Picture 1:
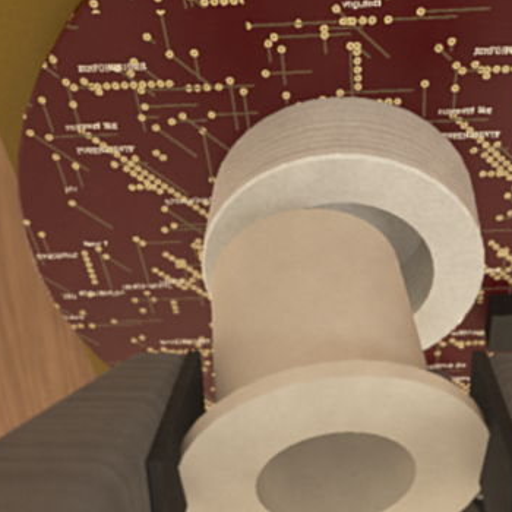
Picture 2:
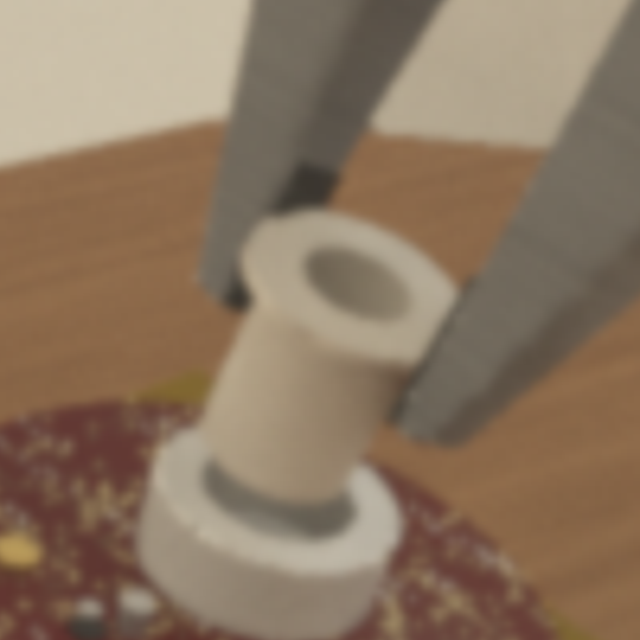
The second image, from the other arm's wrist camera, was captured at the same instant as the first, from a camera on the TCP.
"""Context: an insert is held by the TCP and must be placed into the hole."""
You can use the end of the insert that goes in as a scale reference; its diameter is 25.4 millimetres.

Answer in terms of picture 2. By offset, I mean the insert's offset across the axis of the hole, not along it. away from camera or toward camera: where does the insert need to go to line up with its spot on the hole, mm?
toward camera, 4.9 mm
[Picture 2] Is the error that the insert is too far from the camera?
Yes
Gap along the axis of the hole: 4.8 mm
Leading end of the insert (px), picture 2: (276, 446)
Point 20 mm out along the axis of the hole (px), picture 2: (316, 385)
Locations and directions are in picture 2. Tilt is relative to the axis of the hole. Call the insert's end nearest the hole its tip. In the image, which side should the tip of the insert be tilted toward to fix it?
Right
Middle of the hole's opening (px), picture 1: (343, 277)
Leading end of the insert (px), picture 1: (306, 286)
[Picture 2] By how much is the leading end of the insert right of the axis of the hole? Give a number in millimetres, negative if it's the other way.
-2.7
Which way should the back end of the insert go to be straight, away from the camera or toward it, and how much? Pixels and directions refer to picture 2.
Away from the camera, 4 degrees.
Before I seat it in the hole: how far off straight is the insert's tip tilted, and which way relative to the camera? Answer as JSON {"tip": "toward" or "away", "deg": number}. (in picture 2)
{"tip": "away", "deg": 4}
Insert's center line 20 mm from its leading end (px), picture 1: (323, 399)
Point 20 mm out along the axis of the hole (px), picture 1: (343, 384)
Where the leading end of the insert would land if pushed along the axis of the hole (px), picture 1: (307, 262)
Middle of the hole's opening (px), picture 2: (279, 492)
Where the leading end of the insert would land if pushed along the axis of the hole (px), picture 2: (268, 471)
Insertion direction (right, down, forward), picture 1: [0.00, -0.74, 0.67]
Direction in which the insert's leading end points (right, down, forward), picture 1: [-0.13, -0.73, 0.67]
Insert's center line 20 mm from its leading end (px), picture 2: (326, 346)
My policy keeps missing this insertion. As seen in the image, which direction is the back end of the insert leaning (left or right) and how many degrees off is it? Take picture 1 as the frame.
Right, 8 degrees
